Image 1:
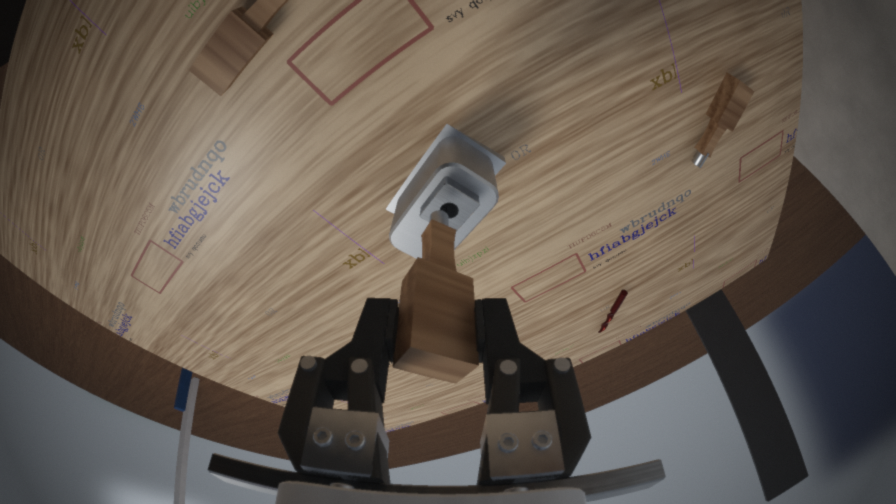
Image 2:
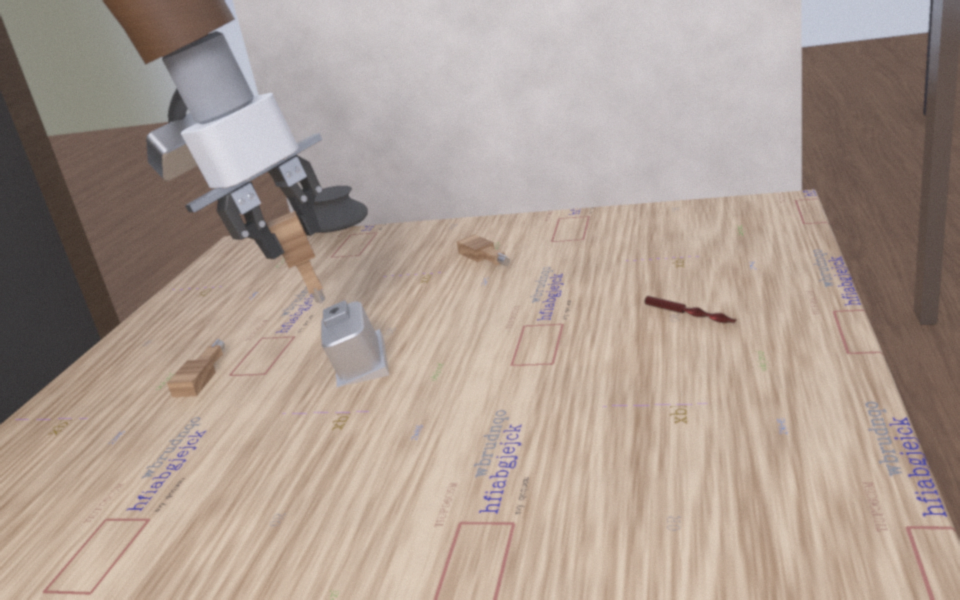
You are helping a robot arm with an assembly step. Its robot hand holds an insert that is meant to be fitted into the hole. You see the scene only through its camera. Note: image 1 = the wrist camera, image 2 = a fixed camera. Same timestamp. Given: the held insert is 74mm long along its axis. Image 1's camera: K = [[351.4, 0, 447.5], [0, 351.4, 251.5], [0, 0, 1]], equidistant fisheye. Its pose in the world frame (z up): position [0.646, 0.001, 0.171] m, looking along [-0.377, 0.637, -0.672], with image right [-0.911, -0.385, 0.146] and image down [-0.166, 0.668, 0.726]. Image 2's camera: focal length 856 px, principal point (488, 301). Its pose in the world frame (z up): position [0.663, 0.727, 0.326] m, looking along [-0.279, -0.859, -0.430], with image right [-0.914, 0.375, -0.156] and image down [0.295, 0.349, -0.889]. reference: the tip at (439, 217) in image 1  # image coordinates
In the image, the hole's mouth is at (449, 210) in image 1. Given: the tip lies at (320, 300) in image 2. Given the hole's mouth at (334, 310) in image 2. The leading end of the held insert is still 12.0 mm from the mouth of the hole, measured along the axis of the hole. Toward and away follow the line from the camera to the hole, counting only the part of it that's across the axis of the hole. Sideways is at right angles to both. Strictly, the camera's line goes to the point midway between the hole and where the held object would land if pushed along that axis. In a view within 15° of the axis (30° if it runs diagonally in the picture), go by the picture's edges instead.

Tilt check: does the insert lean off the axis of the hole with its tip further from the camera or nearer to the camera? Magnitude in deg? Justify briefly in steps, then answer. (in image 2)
If it were straight, the insert would be seen about 69° from end-on
It's seen about 68° from end-on
Its back end leans 69 - 68 = 1° nearer to the camera, so its tip points further from the camera
Answer: further, 1°
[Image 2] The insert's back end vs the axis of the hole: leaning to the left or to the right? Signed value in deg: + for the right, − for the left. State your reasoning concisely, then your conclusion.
Tip at (320, 300)
50 mm back along its center line: (294, 246)
If it were straight, that would be at (292, 246)
The difference has a component of 2.1 px to the right
At about 1.32 px/mm, that's 2.1 / 1.32 = 1.6 mm
Its back end leans asin(1.6 / 50) = 2° that way, so its tip points to the left
Answer: 2
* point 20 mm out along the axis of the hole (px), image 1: (448, 236)
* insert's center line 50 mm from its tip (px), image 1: (436, 306)
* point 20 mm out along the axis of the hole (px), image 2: (323, 289)
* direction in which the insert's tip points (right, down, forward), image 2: [0.31, 0.84, 0.45]
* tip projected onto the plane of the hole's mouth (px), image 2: (327, 312)
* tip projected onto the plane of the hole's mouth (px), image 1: (440, 203)
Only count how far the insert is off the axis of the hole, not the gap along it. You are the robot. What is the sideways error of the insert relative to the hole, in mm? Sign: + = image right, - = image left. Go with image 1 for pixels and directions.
-4.5 mm
